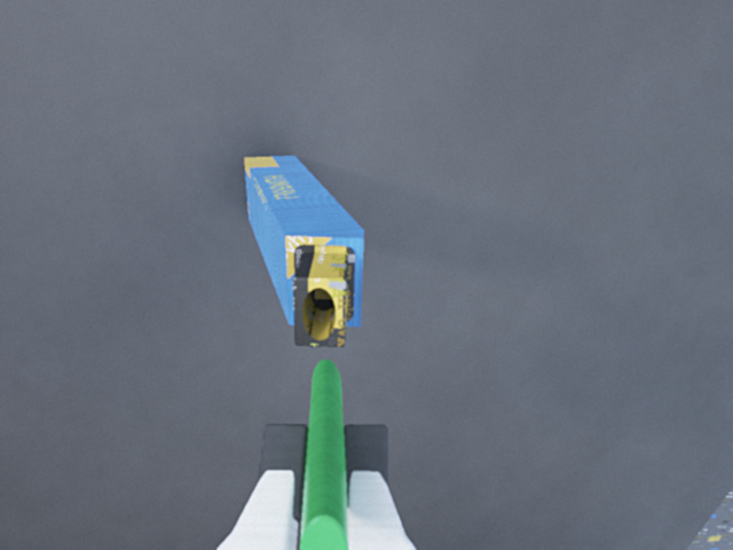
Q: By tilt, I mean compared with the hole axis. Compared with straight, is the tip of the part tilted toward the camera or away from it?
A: The tip is tilted 11° away from the camera.
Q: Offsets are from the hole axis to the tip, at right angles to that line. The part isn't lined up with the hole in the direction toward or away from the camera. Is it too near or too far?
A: Too far
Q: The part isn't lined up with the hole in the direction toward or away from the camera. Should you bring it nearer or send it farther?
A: Nearer
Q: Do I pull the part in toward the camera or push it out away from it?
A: Pull it in toward the camera, 13.3 mm.
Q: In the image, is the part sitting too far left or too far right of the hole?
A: Right
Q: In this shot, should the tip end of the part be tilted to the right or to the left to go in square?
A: It should be tilted to the right.
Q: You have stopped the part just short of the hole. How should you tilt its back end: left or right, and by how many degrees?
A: Left, 3°
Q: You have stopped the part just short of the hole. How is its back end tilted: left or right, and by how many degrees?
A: Right, 3°
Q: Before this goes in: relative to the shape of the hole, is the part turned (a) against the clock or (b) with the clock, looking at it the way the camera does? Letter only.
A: a
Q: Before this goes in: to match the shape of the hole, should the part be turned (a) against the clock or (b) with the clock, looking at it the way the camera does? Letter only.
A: b
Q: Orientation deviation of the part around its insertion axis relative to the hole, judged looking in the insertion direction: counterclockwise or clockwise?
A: counterclockwise
